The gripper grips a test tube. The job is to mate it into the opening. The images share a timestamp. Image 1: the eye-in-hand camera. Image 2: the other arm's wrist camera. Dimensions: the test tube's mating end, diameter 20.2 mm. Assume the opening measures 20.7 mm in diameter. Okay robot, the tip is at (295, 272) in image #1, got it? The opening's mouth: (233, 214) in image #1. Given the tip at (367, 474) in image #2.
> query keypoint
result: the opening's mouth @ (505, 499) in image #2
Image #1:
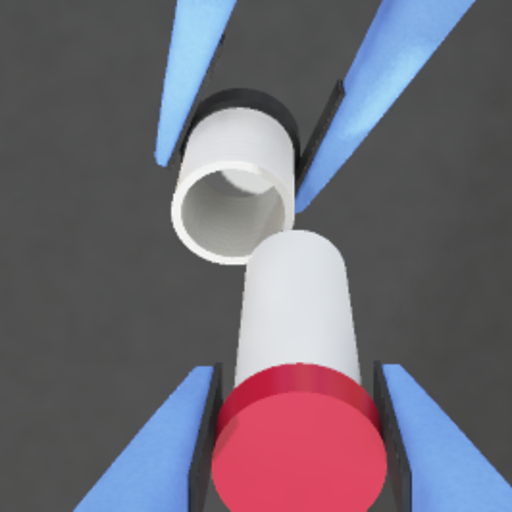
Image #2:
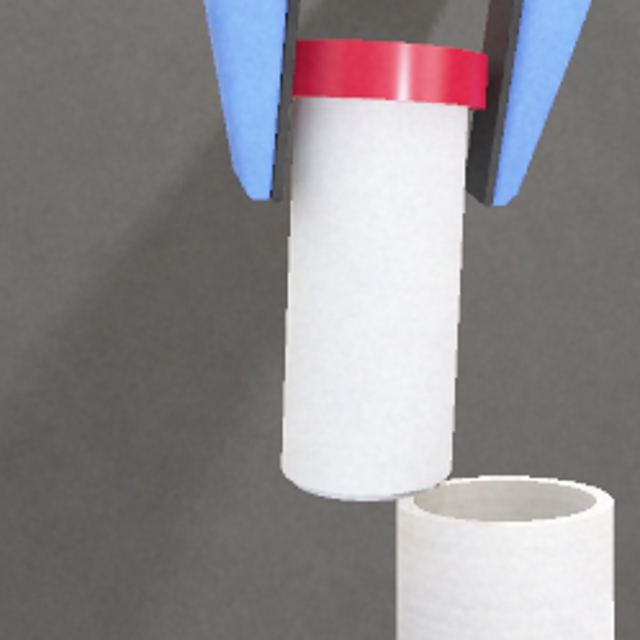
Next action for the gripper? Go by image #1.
Tilt the test tube's rear end 7.3 degrees away from the viewer, pivoting on its tip. Shift the test tube 13.1 mm to the left and 12.5 mm toward the viewer. Then guide it straight in.
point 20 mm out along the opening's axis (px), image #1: (225, 279)
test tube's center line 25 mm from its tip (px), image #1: (297, 350)
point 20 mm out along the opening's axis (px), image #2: (505, 321)
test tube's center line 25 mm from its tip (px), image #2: (375, 268)
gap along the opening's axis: 1.3 mm
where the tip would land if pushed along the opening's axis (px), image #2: (366, 485)
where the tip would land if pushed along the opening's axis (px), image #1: (295, 268)
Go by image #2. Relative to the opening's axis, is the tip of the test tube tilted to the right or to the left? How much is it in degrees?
2.4 degrees left
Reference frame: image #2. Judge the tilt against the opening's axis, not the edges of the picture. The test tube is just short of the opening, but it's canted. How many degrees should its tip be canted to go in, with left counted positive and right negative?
-2.4°
